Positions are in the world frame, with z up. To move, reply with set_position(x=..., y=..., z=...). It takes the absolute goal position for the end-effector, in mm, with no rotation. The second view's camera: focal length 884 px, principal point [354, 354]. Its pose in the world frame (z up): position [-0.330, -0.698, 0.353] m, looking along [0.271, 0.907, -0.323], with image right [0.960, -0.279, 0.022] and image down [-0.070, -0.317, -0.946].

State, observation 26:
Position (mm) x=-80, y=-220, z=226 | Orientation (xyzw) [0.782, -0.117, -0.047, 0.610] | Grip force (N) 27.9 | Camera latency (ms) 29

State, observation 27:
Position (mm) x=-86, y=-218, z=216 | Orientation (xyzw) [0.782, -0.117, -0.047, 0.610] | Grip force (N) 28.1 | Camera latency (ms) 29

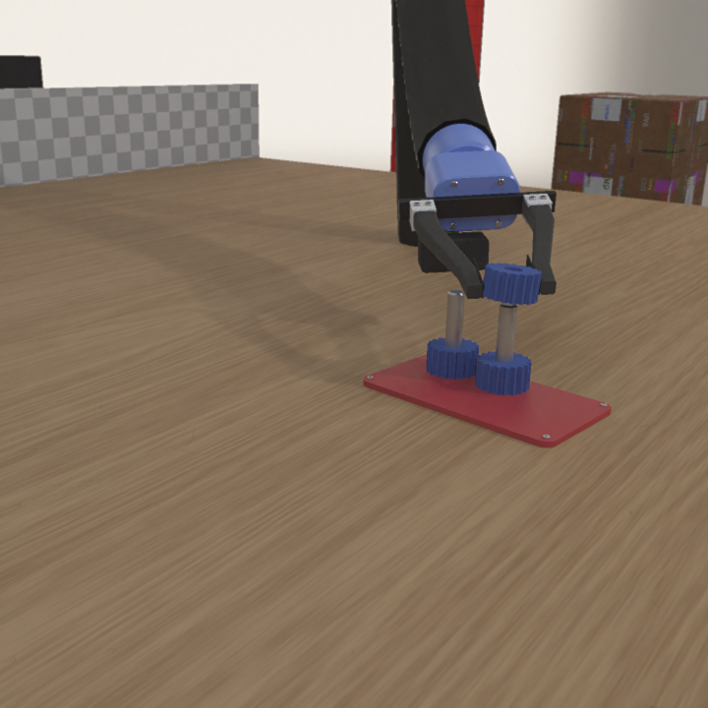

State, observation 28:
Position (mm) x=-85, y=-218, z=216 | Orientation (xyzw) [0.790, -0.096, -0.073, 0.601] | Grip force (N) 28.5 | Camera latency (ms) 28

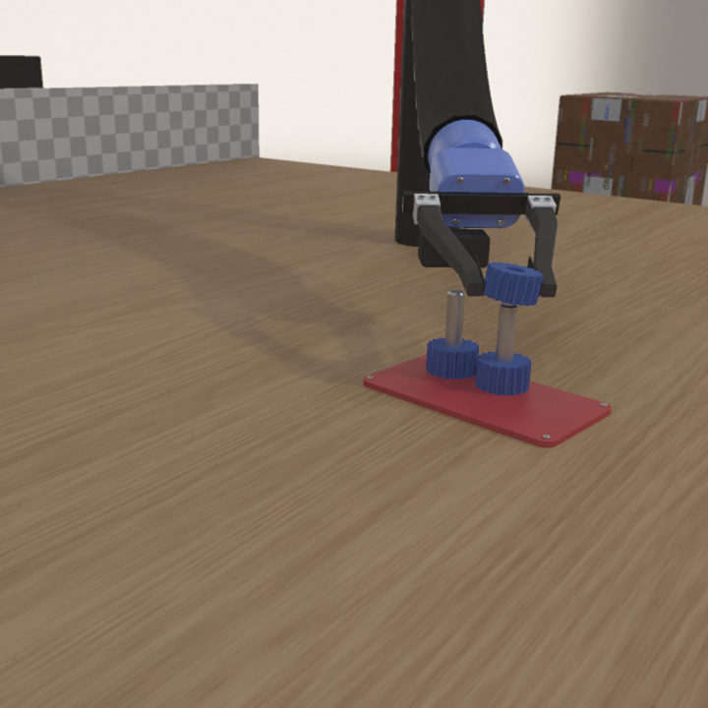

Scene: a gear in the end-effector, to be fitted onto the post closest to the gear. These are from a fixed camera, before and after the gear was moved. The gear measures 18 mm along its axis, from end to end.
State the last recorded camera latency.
28 ms

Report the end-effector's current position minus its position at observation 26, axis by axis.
x=-5, y=2, z=-10

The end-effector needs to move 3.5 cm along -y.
set_position(x=-85, y=-253, z=216)
